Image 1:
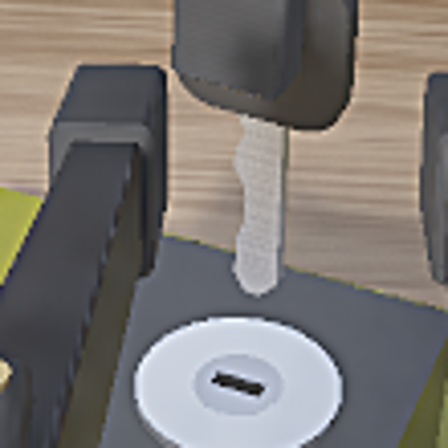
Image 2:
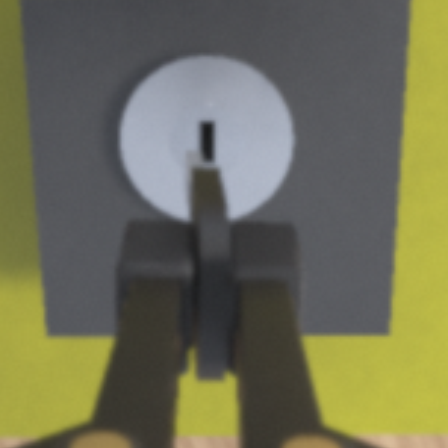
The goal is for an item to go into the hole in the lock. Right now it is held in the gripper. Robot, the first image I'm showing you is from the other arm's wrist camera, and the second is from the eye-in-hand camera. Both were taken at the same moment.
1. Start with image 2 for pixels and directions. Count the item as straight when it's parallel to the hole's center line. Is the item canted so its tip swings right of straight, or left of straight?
Left
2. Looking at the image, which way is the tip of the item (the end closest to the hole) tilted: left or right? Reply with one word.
left
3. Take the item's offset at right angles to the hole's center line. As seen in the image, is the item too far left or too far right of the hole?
Too far left
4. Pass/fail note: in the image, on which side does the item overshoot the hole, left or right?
Left
